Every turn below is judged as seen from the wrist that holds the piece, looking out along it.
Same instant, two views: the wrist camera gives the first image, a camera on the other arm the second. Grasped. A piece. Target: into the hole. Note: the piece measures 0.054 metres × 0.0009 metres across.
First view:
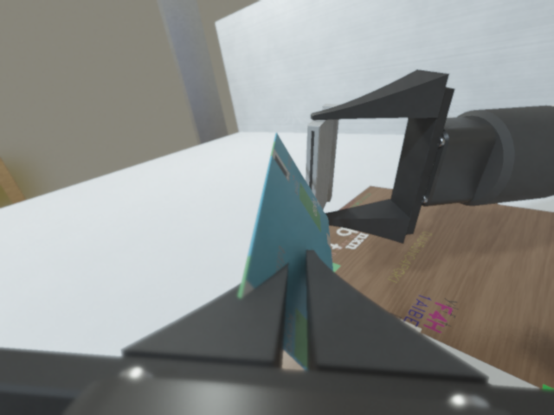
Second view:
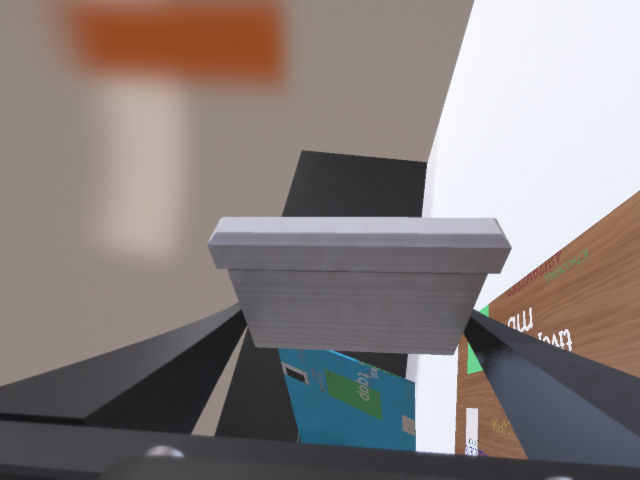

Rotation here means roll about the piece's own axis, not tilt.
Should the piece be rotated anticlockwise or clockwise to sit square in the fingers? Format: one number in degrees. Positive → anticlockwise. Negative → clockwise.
-29
